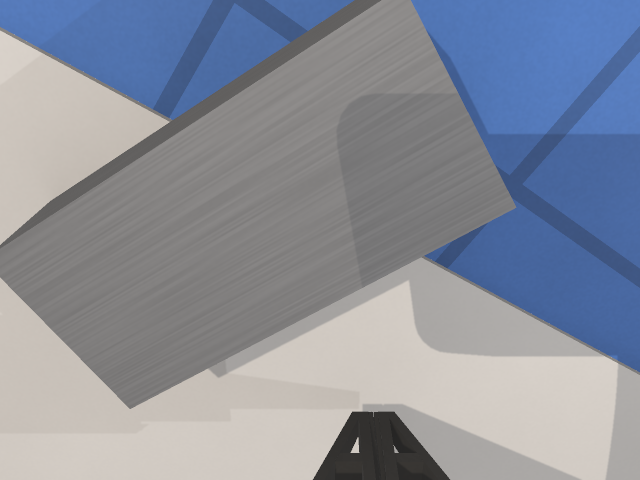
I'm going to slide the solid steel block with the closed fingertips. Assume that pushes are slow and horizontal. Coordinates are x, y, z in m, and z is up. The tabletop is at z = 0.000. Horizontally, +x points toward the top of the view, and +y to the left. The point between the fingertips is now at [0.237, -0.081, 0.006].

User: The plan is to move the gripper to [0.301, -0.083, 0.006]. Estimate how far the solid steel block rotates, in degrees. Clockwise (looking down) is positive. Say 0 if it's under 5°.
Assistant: -31

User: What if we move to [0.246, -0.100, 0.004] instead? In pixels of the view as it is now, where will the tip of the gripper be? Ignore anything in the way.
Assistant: [465, 382]
